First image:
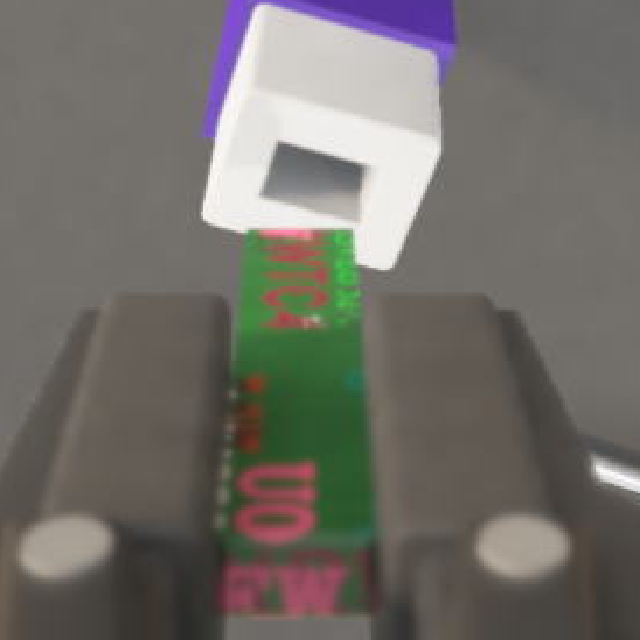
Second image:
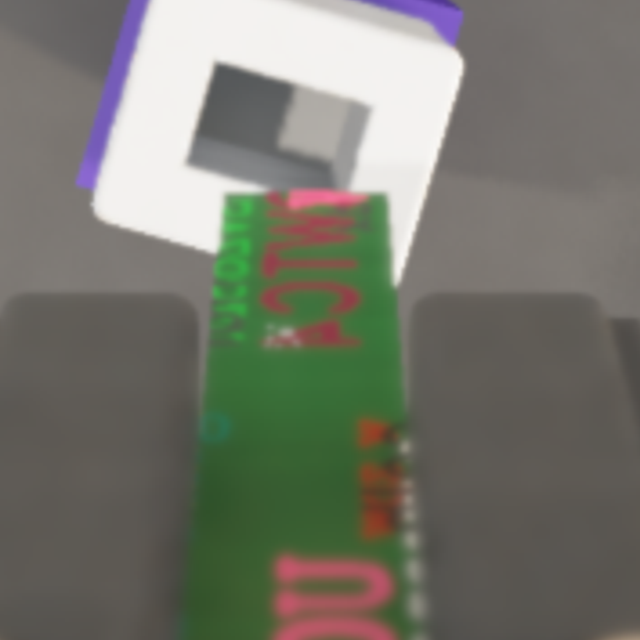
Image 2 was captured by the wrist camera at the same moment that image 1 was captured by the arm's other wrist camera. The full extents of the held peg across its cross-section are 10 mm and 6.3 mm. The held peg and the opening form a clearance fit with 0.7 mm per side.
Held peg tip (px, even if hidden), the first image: [300, 256]
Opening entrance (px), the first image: [319, 184]
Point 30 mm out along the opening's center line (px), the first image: [306, 373]
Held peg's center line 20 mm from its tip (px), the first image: [299, 356]
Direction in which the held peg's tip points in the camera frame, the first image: [-0.01, -0.30, 0.96]
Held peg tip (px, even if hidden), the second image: [306, 234]
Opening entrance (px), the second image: [278, 135]
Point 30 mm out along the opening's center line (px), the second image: [295, 216]
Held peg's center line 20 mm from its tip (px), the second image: [304, 389]
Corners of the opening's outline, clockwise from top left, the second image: [213, 58], [373, 105], [341, 211], [182, 166]
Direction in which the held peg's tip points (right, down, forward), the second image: [-0.01, -0.30, 0.96]
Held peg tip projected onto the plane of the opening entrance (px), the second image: [295, 185]
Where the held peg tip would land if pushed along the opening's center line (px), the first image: [309, 156]
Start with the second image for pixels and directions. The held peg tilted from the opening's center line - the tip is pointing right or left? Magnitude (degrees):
Right, 3°
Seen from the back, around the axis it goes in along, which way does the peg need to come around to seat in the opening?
Clockwise
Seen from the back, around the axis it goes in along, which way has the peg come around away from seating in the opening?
Counterclockwise
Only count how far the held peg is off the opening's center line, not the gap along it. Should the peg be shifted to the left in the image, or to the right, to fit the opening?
It should be shifted to the left.
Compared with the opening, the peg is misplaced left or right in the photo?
Right
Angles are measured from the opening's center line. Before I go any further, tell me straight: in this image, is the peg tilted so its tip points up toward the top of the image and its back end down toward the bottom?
Yes
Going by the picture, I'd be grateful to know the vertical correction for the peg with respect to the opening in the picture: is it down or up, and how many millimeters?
Up, 3 mm
